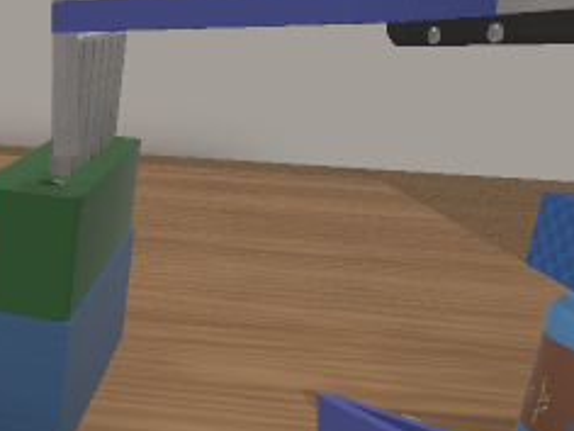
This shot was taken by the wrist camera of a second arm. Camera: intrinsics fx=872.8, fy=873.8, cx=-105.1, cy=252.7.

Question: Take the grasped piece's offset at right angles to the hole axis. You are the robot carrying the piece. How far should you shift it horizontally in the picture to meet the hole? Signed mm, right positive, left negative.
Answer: -4.0 mm
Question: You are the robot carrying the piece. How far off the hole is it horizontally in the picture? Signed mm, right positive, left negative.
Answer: +4.0 mm
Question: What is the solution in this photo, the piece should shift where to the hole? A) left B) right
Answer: A
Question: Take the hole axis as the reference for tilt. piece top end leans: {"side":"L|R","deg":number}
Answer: {"side":"L","deg":5}
